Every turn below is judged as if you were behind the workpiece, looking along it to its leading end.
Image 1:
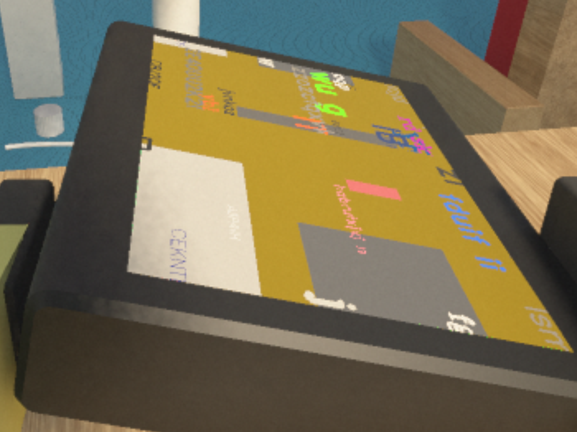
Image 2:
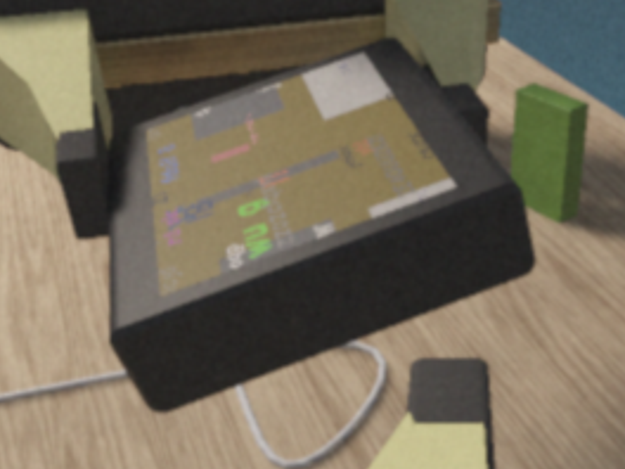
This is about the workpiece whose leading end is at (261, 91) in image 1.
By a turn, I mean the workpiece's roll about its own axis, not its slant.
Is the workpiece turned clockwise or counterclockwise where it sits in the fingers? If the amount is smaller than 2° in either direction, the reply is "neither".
Clockwise
